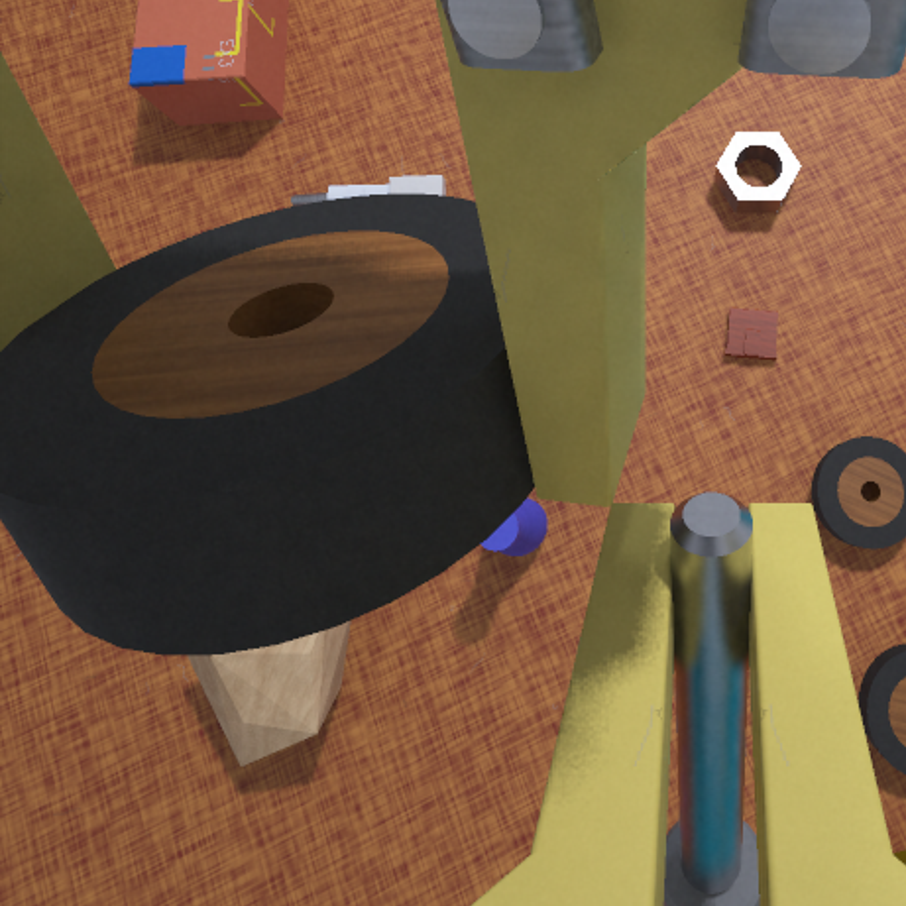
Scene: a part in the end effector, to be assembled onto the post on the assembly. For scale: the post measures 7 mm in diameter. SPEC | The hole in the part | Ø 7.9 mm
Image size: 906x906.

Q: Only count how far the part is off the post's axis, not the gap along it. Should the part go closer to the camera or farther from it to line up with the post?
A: Closer
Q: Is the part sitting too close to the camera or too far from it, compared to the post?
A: Too far
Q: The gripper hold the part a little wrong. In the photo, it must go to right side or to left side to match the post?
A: Right side
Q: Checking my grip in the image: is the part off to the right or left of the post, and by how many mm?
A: Left, 30.2 mm
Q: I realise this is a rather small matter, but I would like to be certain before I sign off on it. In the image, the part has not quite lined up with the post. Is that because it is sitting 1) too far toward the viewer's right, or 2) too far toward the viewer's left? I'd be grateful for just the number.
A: 2
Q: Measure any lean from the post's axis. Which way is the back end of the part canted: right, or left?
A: It's canted left.
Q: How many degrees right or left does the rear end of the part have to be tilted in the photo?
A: 4° right.
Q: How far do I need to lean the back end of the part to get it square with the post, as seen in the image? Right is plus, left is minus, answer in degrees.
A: 4°
